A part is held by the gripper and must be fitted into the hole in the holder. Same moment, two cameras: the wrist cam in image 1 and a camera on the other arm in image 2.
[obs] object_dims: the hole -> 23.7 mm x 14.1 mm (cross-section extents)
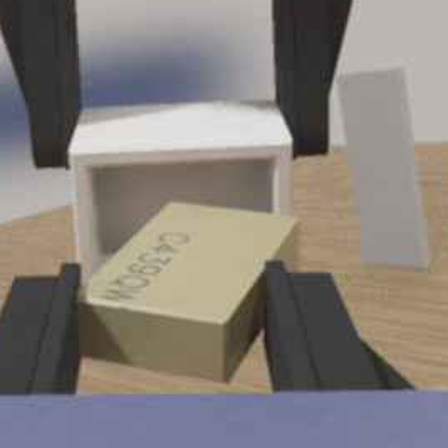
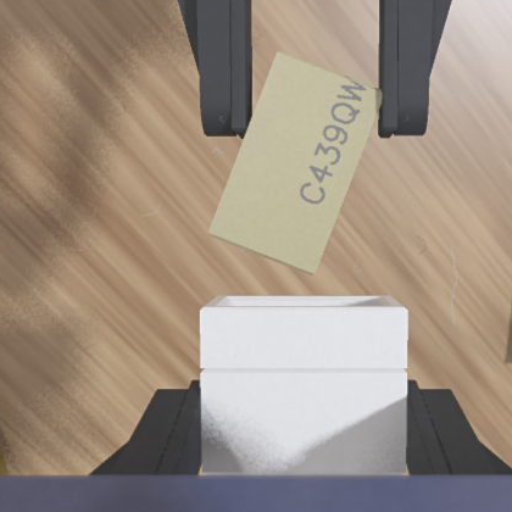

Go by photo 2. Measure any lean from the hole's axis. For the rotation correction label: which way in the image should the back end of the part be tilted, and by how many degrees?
Left, 21°
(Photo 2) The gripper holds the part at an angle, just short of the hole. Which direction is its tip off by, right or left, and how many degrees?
Left, 21 degrees
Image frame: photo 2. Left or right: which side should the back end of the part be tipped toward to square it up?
Left
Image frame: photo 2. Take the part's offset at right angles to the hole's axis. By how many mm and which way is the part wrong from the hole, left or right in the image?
6.2 mm left
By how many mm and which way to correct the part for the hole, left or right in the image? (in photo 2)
6.2 mm right
